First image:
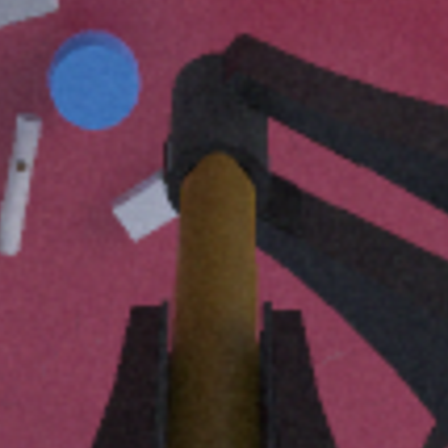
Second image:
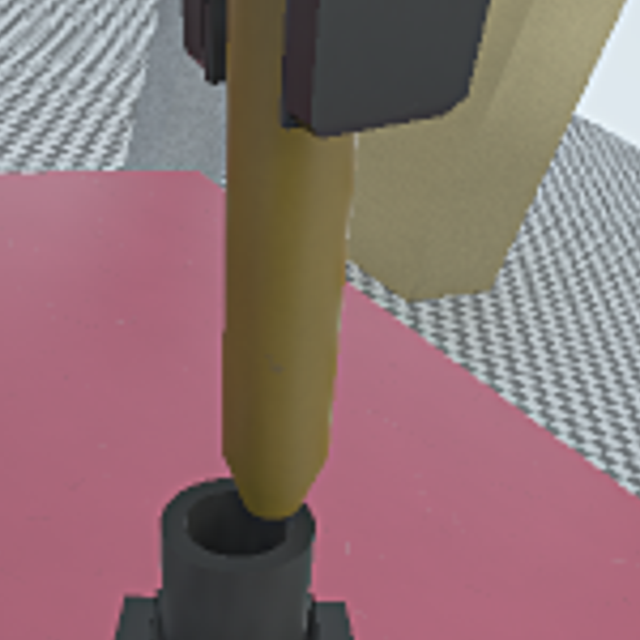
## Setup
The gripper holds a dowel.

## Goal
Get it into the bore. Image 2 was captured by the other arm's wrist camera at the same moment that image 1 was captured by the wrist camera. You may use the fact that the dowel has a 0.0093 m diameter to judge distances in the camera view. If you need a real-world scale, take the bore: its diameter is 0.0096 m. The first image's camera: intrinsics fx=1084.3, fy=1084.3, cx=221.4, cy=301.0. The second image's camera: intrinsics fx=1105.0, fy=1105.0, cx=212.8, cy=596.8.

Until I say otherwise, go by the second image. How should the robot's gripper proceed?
Move the dowel 3.0 mm left and 2.0 mm to the near side. Then slide it straight in.
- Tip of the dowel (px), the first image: (217, 169)
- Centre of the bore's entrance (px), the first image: (217, 187)
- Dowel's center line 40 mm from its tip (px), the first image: (214, 395)
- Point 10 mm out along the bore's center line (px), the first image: (217, 233)
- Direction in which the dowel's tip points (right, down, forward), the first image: [0.01, -0.66, 0.75]
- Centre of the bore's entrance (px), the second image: (237, 522)
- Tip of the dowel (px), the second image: (272, 501)
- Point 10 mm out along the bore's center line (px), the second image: (241, 427)
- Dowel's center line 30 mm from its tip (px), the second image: (290, 164)
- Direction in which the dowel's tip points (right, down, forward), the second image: [-0.01, 0.75, 0.66]
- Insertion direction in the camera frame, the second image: [-0.01, 0.75, 0.66]
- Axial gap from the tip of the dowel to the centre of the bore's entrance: 1.1 mm
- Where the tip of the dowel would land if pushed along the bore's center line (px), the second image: (271, 510)
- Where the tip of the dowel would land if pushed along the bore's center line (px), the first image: (217, 165)
